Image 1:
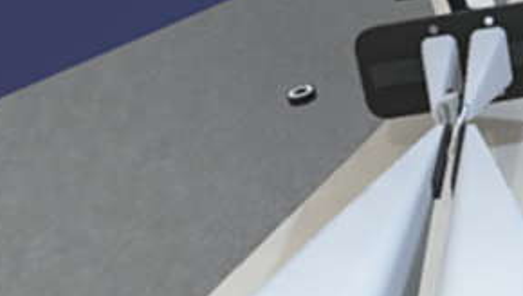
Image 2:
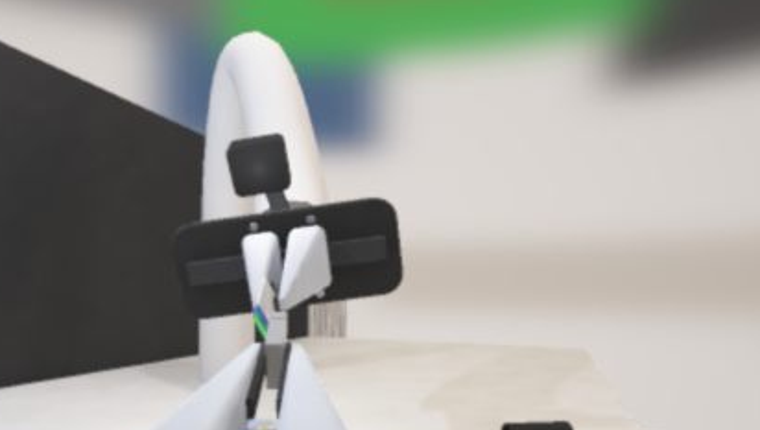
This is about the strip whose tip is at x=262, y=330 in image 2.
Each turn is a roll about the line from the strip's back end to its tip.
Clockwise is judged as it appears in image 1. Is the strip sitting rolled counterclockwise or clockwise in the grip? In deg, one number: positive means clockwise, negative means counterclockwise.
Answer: 19.1
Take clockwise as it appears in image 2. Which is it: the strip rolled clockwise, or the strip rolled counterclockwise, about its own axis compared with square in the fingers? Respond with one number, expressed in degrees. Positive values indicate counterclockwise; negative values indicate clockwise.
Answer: 19.1
